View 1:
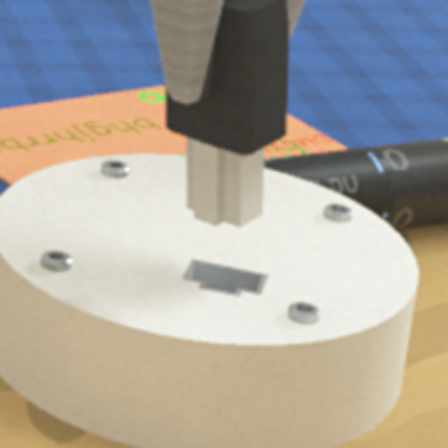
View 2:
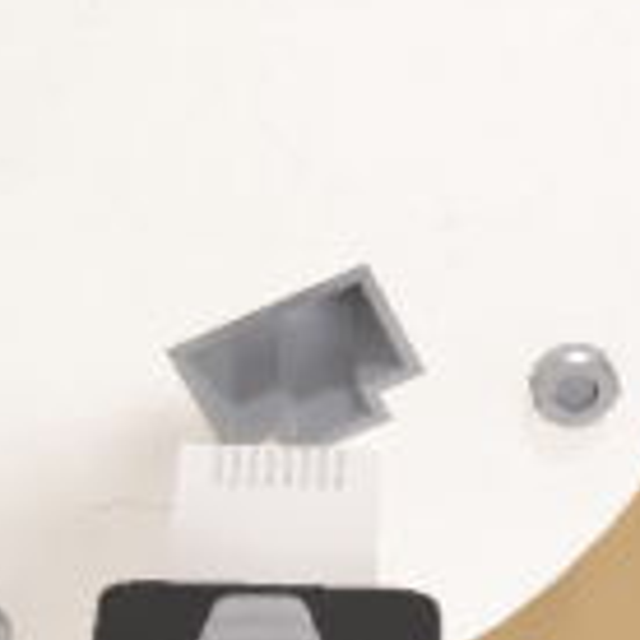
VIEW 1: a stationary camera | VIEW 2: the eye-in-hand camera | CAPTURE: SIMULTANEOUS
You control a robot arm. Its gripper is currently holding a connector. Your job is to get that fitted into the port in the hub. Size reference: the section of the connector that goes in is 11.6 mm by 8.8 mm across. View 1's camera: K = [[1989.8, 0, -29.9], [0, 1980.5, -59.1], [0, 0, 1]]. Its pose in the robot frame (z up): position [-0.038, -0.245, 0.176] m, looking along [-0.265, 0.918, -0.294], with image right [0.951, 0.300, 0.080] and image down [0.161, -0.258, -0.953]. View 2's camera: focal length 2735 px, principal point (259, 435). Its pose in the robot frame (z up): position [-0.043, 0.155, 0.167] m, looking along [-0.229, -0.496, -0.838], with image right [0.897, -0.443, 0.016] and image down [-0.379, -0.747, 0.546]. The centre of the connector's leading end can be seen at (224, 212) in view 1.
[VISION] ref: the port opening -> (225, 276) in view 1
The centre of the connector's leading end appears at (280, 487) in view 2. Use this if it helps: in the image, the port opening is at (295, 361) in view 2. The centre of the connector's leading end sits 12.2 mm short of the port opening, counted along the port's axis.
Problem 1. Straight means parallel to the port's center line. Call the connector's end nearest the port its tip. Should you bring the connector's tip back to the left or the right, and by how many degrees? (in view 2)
The left, 3.8°
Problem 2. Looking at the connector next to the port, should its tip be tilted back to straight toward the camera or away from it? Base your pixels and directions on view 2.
Its tip should be tilted back away from the camera.
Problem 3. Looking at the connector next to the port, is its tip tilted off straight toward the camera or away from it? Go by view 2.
Its tip is tilted off toward the camera.
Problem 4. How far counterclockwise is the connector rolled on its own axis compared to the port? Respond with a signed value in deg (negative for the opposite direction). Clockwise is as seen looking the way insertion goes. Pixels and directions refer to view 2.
-26.3
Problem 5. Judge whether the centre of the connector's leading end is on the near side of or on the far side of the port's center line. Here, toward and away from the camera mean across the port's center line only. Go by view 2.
far side
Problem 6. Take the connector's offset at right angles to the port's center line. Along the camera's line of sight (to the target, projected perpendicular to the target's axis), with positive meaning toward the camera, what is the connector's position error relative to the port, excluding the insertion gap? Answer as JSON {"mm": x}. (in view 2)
{"mm": -1.2}
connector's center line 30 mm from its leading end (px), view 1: (226, 51)
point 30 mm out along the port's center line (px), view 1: (246, 118)
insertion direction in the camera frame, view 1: [-0.08, 0.95, 0.29]
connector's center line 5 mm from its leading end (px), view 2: (277, 543)
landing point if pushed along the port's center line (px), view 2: (276, 377)
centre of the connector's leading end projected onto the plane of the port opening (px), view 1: (216, 276)
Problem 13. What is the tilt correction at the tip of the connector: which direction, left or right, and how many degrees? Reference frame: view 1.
Left, 5.8°
